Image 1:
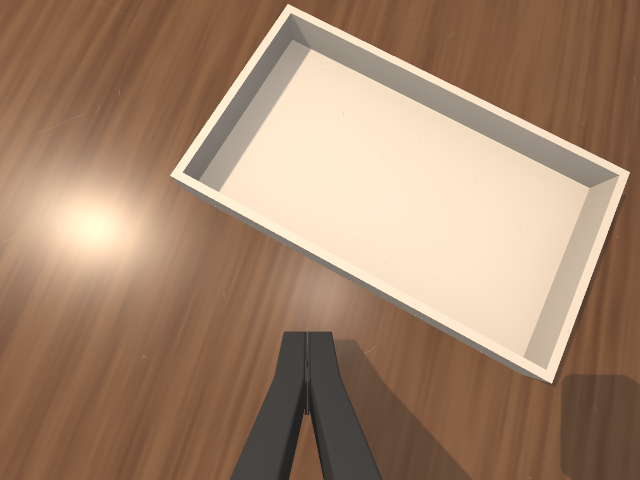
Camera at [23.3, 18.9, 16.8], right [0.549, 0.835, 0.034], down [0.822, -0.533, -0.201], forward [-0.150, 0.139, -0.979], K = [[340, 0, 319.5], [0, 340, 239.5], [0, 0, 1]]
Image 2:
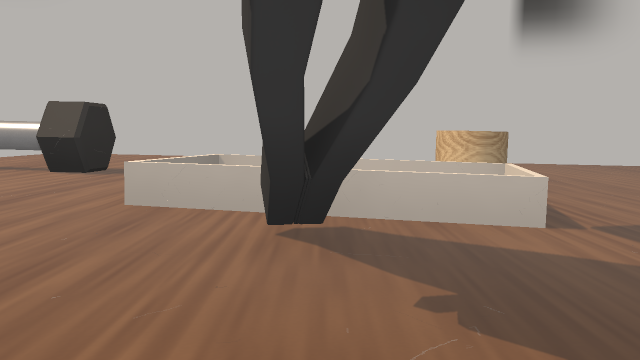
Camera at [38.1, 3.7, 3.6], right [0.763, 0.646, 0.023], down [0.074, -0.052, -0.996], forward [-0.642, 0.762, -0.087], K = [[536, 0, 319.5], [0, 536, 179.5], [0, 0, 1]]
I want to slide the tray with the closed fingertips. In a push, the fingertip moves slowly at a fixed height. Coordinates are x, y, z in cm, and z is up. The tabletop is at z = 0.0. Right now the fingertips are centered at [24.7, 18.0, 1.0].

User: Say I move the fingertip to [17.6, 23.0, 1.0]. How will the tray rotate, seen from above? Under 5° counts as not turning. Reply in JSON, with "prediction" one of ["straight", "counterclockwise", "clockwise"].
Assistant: {"prediction": "clockwise"}

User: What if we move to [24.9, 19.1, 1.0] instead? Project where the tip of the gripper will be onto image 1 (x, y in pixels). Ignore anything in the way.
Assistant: [331, 339]

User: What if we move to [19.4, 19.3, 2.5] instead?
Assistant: [265, 228]
